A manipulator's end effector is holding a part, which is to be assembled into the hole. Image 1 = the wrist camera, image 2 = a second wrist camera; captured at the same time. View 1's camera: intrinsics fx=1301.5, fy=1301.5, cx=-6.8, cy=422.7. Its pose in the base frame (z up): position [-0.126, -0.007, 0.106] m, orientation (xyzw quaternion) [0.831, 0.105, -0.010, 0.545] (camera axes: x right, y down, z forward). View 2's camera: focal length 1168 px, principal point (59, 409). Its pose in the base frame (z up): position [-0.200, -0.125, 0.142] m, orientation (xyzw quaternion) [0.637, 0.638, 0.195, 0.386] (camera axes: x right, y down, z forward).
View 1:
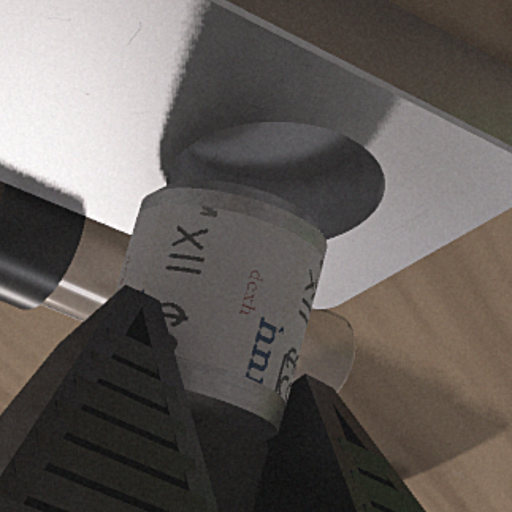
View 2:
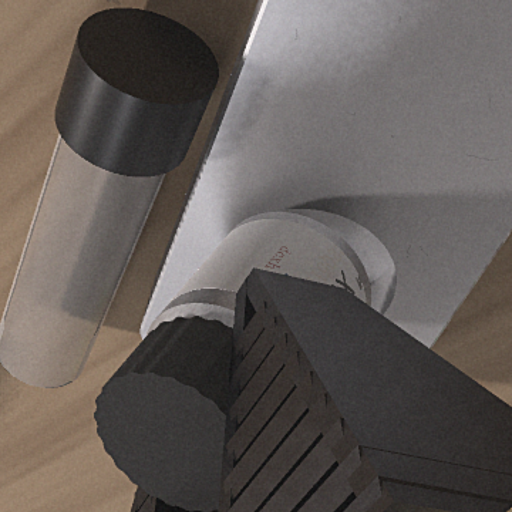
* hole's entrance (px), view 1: (273, 189)
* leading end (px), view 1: (236, 211)
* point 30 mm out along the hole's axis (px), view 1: (261, 411)
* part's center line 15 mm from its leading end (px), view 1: (204, 329)
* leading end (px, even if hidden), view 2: (298, 275)
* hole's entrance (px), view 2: (304, 279)
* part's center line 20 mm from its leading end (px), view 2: (237, 356)
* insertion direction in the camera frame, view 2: [0.24, -0.74, 0.63]
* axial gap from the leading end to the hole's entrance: 4.0 mm
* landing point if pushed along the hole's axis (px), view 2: (302, 257)
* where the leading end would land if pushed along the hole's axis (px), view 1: (238, 184)
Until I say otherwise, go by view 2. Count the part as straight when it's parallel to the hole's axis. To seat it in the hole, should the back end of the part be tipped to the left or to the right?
right
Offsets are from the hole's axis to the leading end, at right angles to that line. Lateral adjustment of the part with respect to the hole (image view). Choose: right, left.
Right
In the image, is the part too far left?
Yes
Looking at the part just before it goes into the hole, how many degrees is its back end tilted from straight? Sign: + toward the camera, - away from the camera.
+5°
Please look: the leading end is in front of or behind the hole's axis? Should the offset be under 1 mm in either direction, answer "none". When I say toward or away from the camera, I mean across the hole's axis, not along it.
in front
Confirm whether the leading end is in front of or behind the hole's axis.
in front
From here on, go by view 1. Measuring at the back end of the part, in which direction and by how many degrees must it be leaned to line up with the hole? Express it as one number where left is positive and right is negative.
-11°
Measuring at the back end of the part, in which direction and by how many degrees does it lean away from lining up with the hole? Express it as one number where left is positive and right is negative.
+11°
